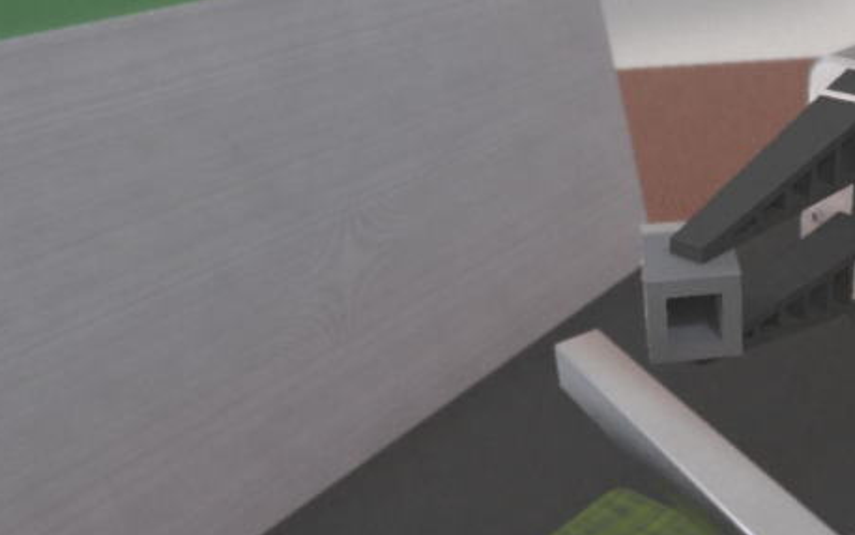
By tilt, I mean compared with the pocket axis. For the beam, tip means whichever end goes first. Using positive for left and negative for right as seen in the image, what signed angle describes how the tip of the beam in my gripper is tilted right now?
25°

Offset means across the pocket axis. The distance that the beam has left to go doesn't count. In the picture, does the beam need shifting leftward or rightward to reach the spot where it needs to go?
It needs shifting rightward.

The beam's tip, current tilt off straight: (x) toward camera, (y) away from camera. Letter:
y

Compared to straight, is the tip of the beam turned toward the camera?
No

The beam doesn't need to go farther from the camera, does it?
No, it doesn't.
